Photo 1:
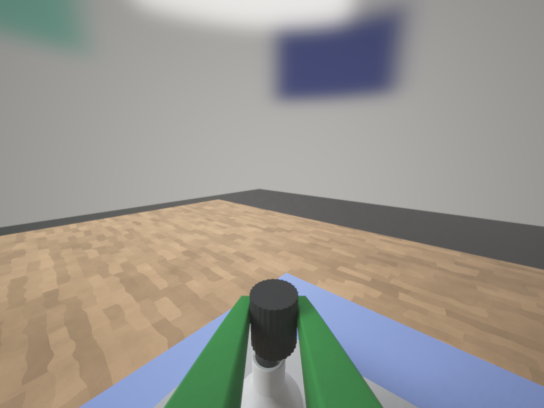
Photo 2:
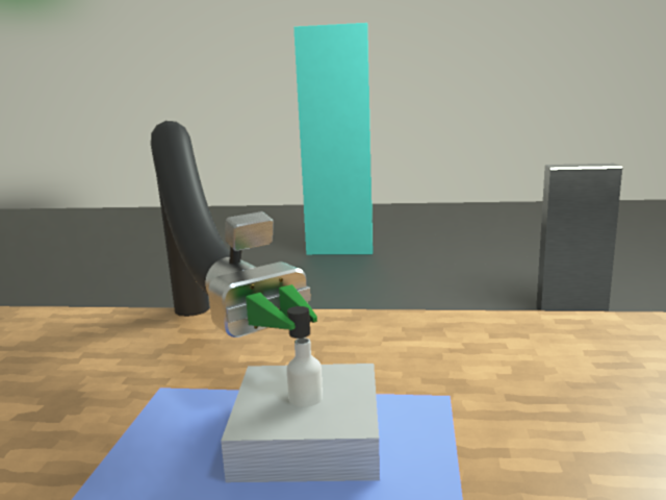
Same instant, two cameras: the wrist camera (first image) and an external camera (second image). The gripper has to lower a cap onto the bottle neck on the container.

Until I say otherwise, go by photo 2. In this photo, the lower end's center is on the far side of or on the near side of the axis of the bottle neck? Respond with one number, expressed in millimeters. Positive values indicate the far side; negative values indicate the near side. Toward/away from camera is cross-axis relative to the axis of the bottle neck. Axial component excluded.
-1.5
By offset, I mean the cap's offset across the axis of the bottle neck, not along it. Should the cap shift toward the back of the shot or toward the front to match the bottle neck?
Toward the back
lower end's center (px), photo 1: (273, 339)
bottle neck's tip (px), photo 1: (268, 354)
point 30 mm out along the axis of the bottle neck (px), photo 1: (268, 299)
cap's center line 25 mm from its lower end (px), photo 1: (273, 293)
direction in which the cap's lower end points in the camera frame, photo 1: [0.00, 0.97, 0.24]
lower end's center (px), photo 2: (299, 334)
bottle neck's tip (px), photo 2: (302, 340)
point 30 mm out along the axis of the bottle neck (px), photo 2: (300, 312)
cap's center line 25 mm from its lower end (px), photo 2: (298, 310)
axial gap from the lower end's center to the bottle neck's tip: 8.1 mm
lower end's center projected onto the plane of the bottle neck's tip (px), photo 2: (300, 341)
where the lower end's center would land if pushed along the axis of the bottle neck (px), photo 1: (273, 354)
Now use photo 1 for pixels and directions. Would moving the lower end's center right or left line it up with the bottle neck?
left
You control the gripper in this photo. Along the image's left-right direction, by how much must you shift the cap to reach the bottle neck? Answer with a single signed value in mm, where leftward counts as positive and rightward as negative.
+2.4 mm
